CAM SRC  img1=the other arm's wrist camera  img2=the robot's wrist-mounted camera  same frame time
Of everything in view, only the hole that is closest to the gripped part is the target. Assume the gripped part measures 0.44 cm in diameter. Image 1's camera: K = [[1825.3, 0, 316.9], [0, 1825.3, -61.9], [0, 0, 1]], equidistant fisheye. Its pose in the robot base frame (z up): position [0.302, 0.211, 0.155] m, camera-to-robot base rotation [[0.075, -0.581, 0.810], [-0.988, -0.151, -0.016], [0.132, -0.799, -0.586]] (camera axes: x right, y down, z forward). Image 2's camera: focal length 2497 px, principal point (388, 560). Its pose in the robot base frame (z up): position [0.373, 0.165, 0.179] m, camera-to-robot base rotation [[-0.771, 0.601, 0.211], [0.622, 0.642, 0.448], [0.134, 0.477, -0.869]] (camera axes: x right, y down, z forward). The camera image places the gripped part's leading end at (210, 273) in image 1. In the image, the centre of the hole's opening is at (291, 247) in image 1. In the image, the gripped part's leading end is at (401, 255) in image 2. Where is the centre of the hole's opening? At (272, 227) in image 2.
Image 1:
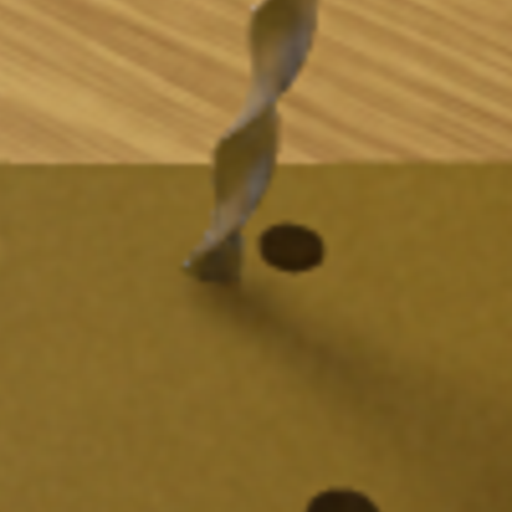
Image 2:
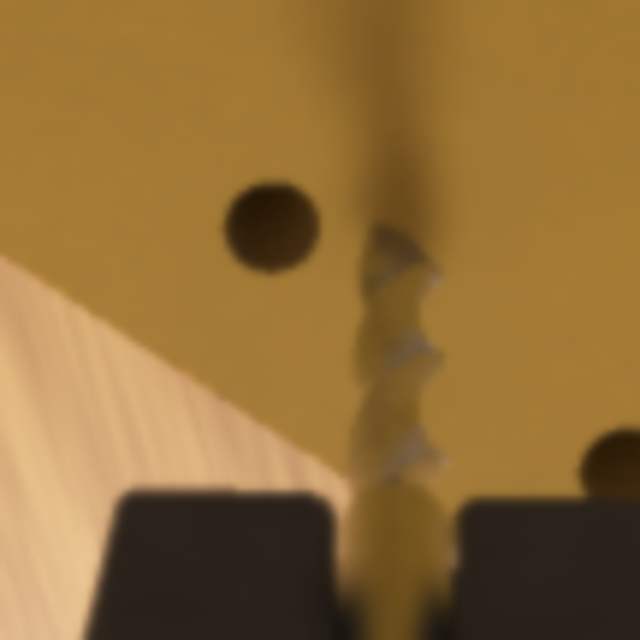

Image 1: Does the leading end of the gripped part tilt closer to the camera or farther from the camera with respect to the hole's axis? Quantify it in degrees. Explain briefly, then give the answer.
Leading end at (210, 273)
20 mm back along its center line: (277, 43)
If it were straight, that would be at (240, 56)
The difference has a component of 21.0 px farther from the camera
At about 10.07 px/mm, that's 21.0 / 10.07 = 2.1 mm
Its rear end leans asin(2.1 / 20) = 6° that way, so its leading end points closer to the camera
So: 6° closer
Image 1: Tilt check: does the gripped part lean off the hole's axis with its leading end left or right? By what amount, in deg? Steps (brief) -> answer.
Leading end at (210, 273)
20 mm back along its center line: (277, 43)
If it were straight, that would be at (240, 56)
The difference has a component of 33.5 px right
At about 15.8 px/mm, that's 33.5 / 15.8 = 2.1 mm
Its rear end leans asin(2.1 / 20) = 6° that way, so its leading end points left
So: 6° left
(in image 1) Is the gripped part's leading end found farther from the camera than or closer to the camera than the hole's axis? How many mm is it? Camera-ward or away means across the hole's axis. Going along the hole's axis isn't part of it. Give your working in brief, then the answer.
Image 1: leading end at (210, 273), hole at (291, 247)
Image 2: leading end at (401, 255), hole at (272, 227)
Let g be the gap along the axis, d the offset away from image 1's camera, and s the offset to the right in image 1
s ≈ -5.4 mm
In image 1 it looks -2.8 mm out along the axis: 0.7 g + 0.71 d + 0.02 s = -2.8
In image 2 it looks 6.1 mm across the axis (right is positive): -0.9 d - 0.44 s = 6.1
Solving: g = 0.4 mm, d = -4.1 mm
So: 4.1 mm closer
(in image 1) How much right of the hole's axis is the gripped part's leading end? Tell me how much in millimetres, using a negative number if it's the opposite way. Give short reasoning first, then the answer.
Leading end at (210, 273), hole at (291, 247)
Gap along the axis ≈ 0.4 mm
Pushed straight in, it lands at (210, 277)
Its miss has a component of 75.7 px left
Scale that way ≈ 14.1 px/mm
Offset = 75.7 / 14.1 = 5.4 mm
So: -5.4
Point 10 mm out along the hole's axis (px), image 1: (309, 146)
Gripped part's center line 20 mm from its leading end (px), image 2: (398, 419)
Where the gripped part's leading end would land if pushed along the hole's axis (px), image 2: (400, 252)
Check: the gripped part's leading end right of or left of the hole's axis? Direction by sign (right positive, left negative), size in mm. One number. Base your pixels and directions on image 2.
5.9
